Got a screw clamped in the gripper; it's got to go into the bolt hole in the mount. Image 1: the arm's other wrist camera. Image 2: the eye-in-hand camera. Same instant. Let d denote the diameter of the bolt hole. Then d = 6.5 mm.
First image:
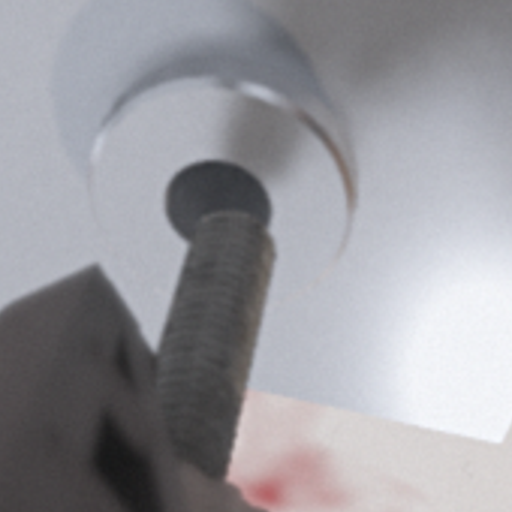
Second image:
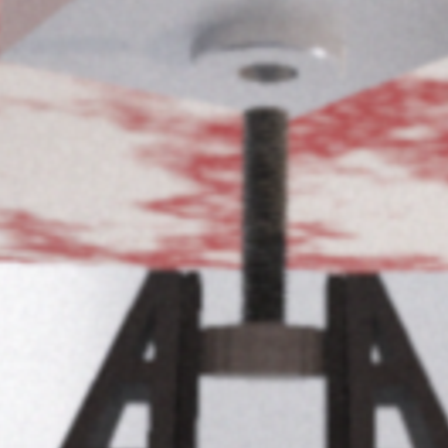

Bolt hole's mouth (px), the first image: (217, 208)
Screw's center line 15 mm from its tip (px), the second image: (264, 261)
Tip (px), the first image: (233, 246)
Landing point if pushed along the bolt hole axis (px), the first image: (246, 197)
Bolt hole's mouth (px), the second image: (267, 73)
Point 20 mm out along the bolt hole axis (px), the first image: (146, 453)
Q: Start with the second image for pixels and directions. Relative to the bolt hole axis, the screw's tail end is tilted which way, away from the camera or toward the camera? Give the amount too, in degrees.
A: 0°
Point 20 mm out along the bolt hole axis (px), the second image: (265, 267)
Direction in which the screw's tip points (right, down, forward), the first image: [0.19, -0.76, 0.62]
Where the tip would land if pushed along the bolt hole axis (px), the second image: (266, 67)
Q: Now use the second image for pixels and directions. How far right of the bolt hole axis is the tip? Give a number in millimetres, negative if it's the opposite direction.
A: 0
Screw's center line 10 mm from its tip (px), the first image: (201, 368)
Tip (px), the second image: (266, 112)
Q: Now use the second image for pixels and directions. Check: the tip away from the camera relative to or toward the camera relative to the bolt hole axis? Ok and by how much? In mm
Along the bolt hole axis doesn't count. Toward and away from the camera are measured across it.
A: Toward, 2 mm
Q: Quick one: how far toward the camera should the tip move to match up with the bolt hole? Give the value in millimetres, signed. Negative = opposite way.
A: -2
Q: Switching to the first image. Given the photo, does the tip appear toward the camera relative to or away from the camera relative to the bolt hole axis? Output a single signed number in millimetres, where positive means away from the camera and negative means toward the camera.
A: -1
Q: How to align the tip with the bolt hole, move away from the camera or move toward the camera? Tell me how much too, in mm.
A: Away, 1 mm
